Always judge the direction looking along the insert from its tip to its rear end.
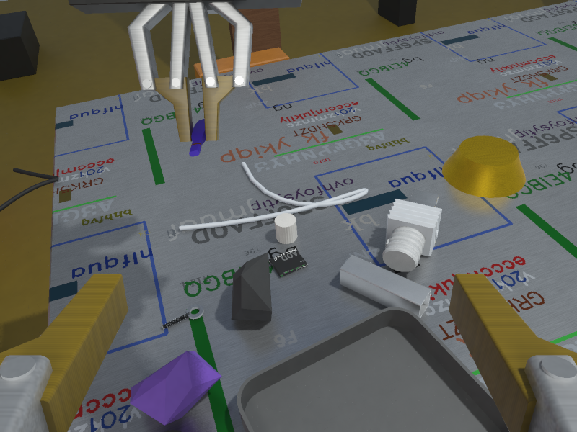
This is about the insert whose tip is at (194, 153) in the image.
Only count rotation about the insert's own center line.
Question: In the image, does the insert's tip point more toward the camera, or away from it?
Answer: Toward

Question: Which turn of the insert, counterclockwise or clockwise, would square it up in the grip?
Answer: Clockwise
